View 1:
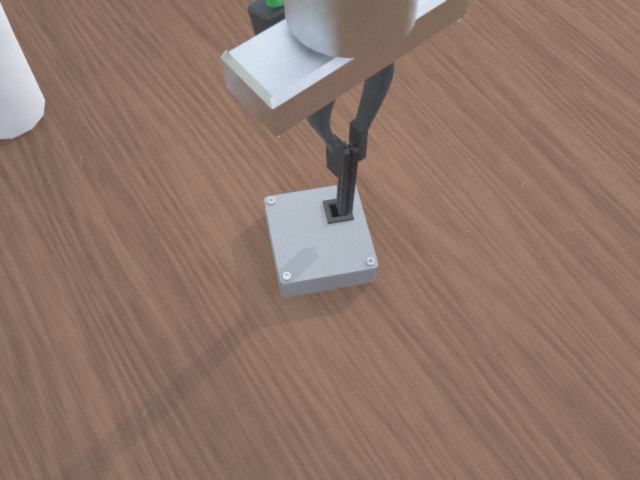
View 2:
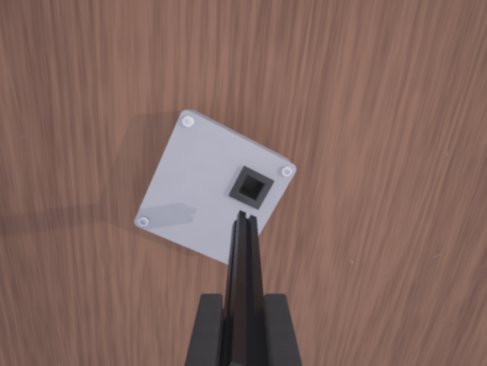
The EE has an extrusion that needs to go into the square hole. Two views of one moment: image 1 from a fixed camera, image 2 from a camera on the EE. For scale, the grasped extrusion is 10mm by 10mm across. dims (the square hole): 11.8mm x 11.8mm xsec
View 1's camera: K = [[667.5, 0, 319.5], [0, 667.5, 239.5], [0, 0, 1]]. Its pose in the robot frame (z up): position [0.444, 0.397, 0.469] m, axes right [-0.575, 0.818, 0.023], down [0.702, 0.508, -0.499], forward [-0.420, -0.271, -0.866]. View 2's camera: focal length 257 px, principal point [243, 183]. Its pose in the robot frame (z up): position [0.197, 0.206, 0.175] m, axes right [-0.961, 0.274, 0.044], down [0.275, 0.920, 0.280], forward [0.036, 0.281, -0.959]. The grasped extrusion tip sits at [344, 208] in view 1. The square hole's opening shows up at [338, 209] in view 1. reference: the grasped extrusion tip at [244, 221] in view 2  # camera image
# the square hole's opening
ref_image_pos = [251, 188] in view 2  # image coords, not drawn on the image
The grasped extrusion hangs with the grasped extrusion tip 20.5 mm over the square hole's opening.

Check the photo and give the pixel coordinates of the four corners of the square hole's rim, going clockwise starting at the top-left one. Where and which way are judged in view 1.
[329, 204], [343, 202], [347, 214], [332, 216]

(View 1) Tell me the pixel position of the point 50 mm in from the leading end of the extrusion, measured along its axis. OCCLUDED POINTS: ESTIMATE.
[347, 173]

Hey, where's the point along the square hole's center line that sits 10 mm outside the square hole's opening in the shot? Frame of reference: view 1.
[338, 202]

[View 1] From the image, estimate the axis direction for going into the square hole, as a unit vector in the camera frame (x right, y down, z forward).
[-0.02, 0.50, 0.87]

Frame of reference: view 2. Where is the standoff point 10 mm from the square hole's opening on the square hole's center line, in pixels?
[252, 194]

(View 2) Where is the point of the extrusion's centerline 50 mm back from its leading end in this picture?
[243, 285]

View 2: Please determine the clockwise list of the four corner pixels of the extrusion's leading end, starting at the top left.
[239, 209], [256, 216], [249, 231], [232, 225]

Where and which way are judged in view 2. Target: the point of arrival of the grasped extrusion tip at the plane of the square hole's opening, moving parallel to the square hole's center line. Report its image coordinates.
[242, 207]

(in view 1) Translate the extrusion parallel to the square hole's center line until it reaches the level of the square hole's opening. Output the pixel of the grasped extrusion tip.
[342, 222]

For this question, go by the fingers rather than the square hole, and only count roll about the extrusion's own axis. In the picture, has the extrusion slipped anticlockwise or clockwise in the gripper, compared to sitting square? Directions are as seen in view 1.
clockwise

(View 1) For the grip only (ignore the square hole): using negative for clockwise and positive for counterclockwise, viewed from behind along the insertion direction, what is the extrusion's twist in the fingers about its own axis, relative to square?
-24°

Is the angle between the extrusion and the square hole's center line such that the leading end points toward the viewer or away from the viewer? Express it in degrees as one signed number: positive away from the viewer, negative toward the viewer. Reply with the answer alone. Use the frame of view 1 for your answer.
4

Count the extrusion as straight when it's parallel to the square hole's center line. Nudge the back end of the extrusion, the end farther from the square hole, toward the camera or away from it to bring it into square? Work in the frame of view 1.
Away from it

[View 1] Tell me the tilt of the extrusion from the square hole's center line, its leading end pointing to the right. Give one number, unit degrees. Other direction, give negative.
0

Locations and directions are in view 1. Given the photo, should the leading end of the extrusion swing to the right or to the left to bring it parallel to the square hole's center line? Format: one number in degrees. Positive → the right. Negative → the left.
0

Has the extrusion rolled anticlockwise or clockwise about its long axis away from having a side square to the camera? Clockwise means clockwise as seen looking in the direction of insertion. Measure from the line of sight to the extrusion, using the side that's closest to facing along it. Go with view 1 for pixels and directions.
anticlockwise

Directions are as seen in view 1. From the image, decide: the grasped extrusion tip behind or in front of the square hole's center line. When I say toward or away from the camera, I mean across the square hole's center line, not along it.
in front

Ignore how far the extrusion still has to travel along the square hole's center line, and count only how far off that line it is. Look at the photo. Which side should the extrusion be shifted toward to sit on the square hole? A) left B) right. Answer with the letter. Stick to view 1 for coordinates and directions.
A

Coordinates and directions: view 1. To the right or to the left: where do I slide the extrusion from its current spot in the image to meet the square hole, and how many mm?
To the left, 4.5 mm

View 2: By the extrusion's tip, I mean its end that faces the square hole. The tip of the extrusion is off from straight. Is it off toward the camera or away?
toward

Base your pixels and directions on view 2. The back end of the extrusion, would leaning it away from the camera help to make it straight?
No

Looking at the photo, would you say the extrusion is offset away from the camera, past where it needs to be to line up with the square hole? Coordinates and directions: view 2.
Yes

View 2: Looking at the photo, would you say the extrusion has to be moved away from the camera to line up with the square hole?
No
